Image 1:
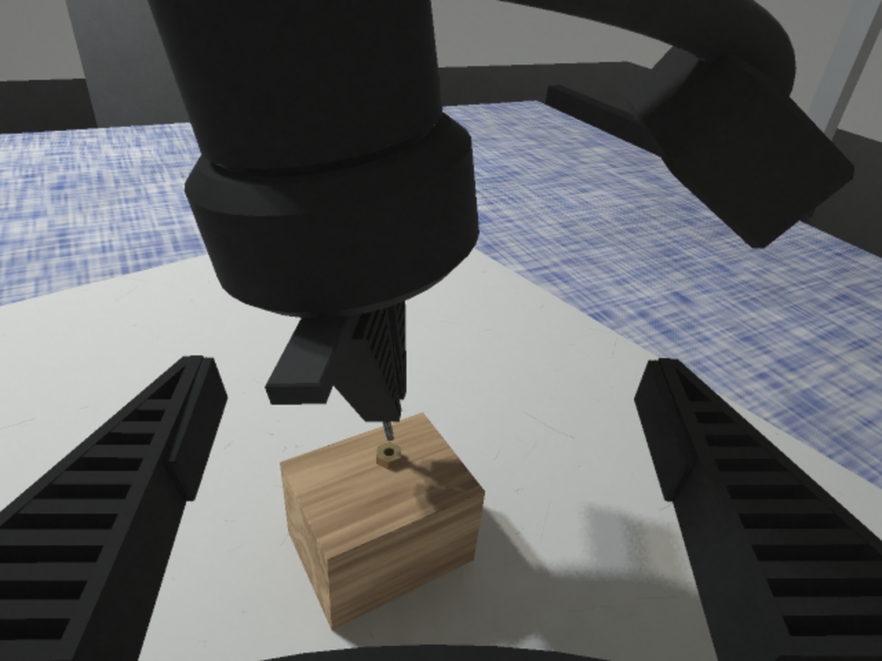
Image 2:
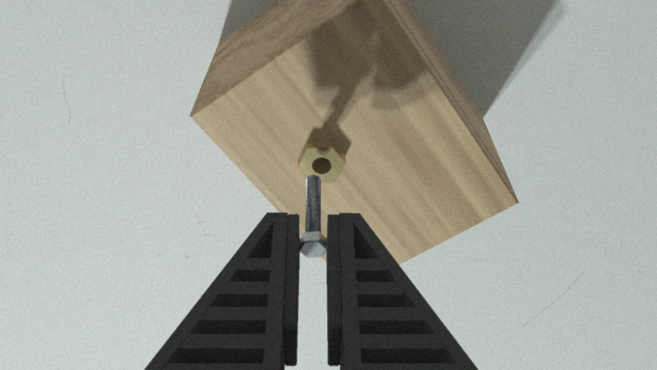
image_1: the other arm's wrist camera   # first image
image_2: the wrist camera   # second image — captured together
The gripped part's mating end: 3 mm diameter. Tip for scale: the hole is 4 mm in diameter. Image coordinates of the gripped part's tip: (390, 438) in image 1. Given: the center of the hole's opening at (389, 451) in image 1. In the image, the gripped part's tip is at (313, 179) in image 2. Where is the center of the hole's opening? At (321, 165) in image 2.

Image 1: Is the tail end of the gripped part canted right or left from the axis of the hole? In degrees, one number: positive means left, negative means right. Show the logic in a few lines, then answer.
Tip at (390, 438)
10 mm back along its center line: (385, 417)
If it were straight, that would be at (390, 417)
The difference has a component of 5.3 px left
At about 2.91 px/mm, that's 5.3 / 2.91 = 1.8 mm
Its tail end leans asin(1.8 / 10) = 10° that way, so its tip points right
So: 10
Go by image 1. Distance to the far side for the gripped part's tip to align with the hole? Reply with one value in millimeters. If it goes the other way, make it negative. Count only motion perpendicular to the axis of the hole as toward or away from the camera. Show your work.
Image 1: tip at (390, 438), hole at (389, 451)
Image 2: tip at (313, 179), hole at (321, 165)
Let g be the gap along the axis, d the offset away from image 1's camera, and s the offset to the right in image 1
s ≈ 0.3 mm
In image 1 it looks 4.7 mm out along the axis: 0.69 g + 0.73 d = 4.7
In image 2 it looks -1.5 mm across the axis (right is positive): -0.99 d - 0.16 s = -1.5
Solving: g = 5.3 mm, d = 1.5 mm
So: -1.5
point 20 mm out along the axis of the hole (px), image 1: (390, 410)
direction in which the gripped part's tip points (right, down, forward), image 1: [0.11, 0.81, 0.57]
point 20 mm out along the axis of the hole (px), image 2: (320, 225)
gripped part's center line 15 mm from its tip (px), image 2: (313, 236)
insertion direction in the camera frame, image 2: [0.00, -0.55, 0.83]
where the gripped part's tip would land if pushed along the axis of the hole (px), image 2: (314, 165)
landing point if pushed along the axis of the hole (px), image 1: (389, 448)
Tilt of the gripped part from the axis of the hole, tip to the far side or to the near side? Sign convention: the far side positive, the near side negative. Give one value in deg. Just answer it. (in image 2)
-11
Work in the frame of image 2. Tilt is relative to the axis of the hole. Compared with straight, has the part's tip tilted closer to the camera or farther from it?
Closer to the camera.
